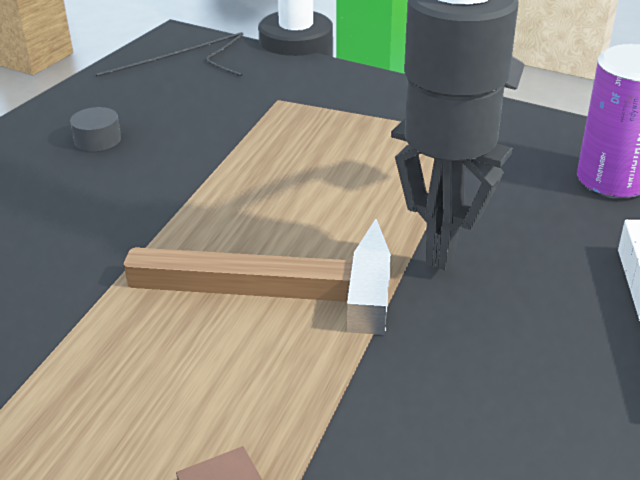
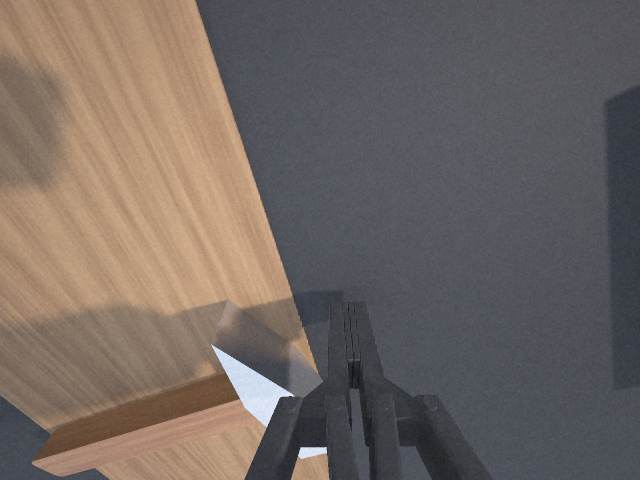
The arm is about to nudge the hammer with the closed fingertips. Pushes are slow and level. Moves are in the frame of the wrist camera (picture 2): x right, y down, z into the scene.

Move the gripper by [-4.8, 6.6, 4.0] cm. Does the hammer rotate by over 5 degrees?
No

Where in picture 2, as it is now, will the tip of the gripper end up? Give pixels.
[264, 405]

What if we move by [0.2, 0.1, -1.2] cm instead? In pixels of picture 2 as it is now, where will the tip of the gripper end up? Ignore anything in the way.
[353, 325]
